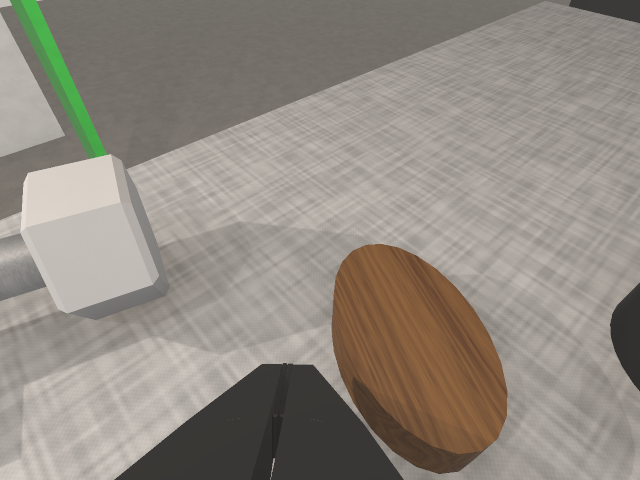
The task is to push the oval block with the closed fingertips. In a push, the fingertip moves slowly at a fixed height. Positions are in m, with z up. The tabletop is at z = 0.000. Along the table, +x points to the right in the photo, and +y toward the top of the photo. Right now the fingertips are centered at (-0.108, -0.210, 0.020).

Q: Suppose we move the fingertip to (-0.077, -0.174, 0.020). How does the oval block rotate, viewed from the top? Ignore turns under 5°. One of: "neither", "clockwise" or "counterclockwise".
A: clockwise

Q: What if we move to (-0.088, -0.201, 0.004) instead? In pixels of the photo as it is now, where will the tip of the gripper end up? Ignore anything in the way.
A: (341, 375)
